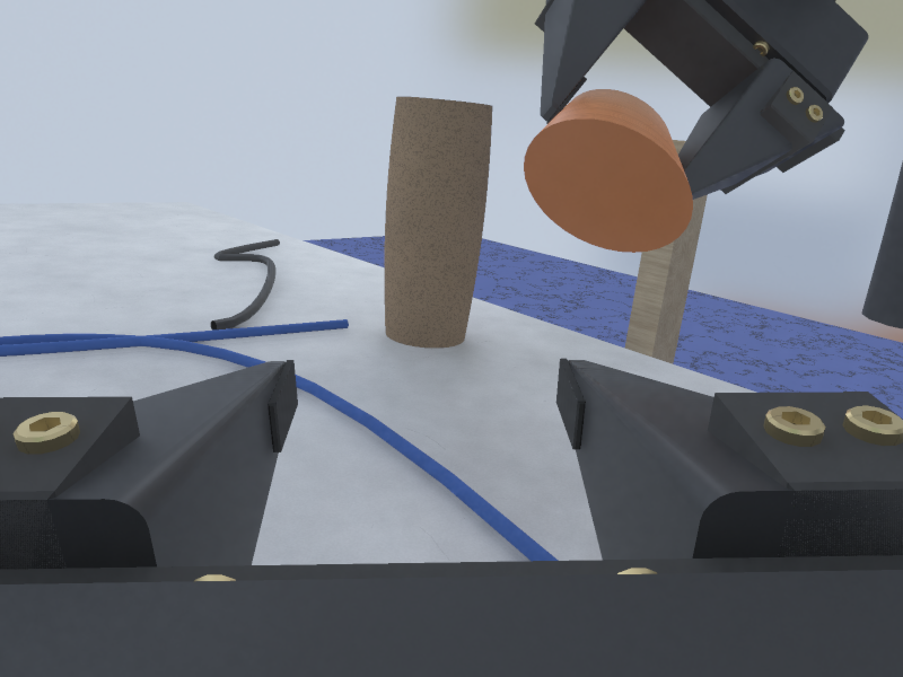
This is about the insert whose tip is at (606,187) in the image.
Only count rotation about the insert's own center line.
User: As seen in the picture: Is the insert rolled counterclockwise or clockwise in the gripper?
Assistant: Counterclockwise
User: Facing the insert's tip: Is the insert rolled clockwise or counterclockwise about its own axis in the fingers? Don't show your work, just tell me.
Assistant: Counterclockwise
